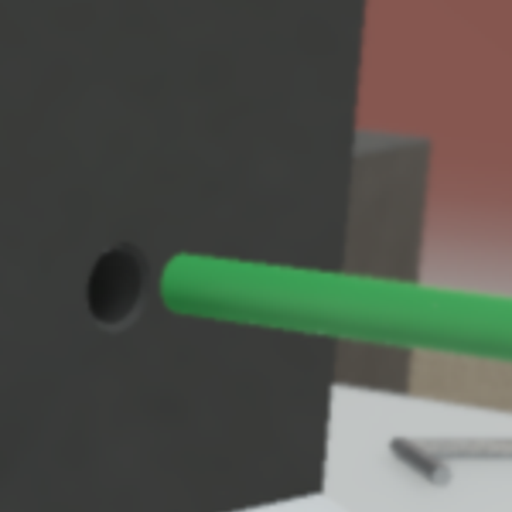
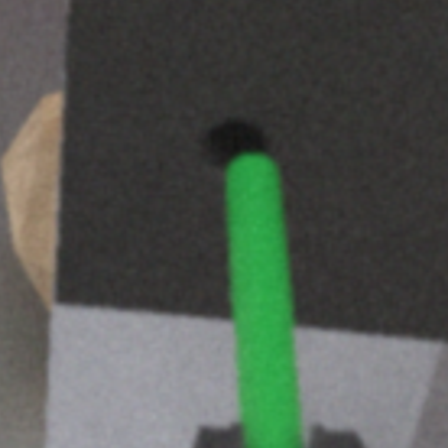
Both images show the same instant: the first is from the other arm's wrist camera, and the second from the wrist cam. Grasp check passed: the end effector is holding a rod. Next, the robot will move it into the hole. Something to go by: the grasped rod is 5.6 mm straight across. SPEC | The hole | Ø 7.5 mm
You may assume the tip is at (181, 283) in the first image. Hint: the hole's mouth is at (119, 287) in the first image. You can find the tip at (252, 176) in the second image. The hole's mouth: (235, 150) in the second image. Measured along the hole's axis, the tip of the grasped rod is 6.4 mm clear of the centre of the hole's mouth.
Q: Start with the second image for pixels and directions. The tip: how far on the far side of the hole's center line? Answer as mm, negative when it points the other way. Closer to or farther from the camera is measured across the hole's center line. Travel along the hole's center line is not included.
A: -1.1
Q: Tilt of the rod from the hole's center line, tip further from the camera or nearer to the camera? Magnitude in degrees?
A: further, 3 deg
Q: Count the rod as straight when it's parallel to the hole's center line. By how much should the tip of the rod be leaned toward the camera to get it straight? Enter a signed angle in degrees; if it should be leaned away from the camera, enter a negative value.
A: 3°
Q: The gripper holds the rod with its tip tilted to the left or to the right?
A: The tip is tilted to the left.
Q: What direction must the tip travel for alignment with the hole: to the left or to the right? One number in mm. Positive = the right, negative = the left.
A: -1.9
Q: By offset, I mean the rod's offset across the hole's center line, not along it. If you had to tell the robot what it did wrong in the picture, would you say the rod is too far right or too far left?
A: I'd say it's too far right.
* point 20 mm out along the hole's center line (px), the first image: (276, 324)
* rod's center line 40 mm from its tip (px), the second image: (271, 435)
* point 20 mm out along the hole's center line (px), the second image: (234, 265)
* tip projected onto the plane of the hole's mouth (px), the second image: (252, 142)
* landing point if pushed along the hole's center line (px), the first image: (132, 272)
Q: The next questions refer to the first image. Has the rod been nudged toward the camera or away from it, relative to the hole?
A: Away from it
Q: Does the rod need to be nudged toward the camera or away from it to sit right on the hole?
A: Toward it
